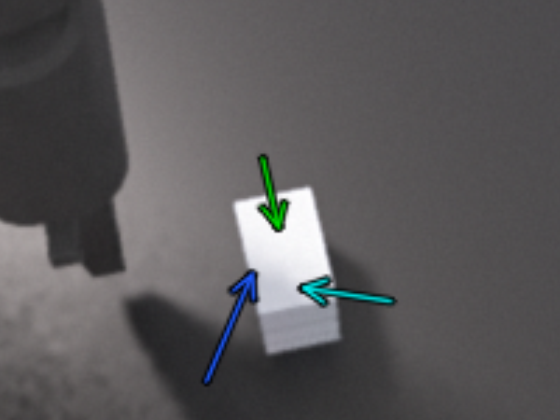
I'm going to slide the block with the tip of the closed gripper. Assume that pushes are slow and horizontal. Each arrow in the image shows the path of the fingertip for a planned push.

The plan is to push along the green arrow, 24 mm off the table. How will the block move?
It slides along with almost no turn.
